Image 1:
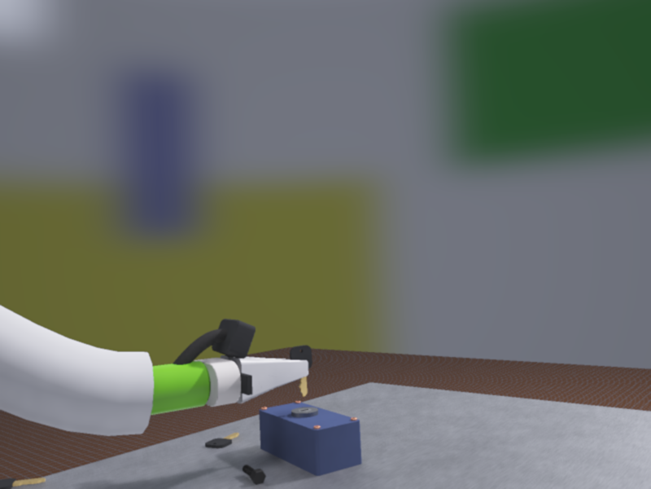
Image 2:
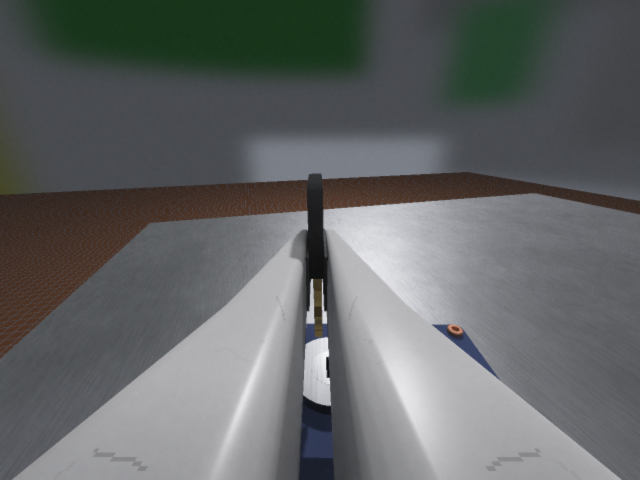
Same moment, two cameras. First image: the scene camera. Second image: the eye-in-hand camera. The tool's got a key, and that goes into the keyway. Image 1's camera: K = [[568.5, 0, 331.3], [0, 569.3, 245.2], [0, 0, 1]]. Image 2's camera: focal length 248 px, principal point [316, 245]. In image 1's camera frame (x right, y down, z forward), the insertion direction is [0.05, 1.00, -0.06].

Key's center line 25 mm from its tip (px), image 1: [302, 373]

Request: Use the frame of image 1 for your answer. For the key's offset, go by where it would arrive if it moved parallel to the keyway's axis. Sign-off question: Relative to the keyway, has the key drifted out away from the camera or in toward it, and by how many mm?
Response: Out away from the camera, 4.9 mm

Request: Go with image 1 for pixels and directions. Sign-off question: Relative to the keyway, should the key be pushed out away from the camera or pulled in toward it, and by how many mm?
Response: In toward the camera, 4.9 mm
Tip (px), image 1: [303, 396]
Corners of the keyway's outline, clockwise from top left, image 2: [326, 356], [334, 356], [335, 377], [326, 377]
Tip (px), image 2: [318, 334]
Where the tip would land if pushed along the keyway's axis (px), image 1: [304, 409]
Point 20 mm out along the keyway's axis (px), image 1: [303, 392]
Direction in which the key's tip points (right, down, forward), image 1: [0.07, 1.00, -0.06]

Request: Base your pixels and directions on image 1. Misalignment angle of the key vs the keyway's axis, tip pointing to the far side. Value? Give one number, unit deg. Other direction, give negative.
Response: 0
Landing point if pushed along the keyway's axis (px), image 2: [318, 362]
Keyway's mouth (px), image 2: [330, 366]
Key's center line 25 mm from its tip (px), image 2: [317, 276]
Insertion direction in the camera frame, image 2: [0.01, 0.91, 0.41]
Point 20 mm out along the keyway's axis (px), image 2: [331, 326]

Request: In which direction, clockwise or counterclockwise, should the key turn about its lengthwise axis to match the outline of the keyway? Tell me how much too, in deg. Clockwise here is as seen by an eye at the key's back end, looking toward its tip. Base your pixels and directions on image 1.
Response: 1° clockwise
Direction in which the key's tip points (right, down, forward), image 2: [0.02, 0.91, 0.42]
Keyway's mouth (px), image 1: [304, 410]
